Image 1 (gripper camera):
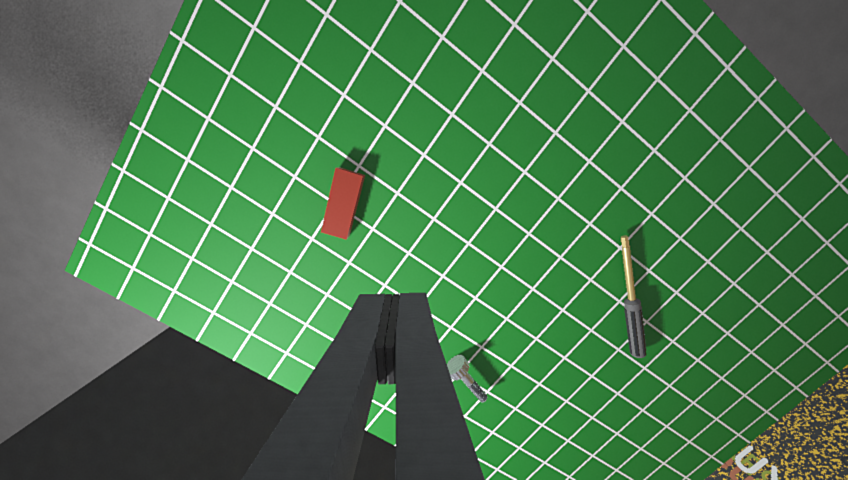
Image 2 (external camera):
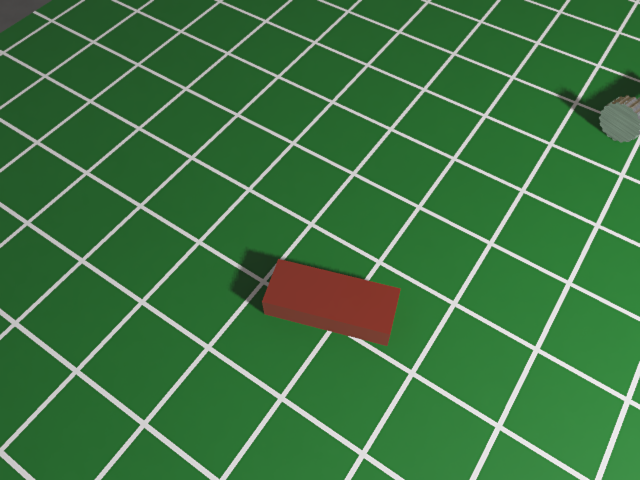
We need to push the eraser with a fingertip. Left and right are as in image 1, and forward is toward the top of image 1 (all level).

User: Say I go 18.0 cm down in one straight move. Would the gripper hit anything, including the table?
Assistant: Yes
